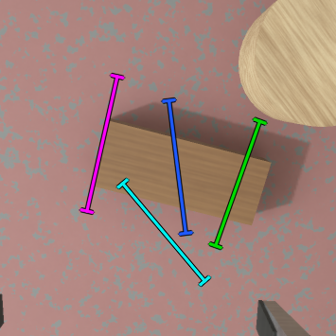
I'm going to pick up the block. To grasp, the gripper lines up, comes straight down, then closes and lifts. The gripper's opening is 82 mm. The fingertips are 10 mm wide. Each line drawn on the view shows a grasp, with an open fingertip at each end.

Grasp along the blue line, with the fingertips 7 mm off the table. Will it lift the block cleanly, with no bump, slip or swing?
Yes.
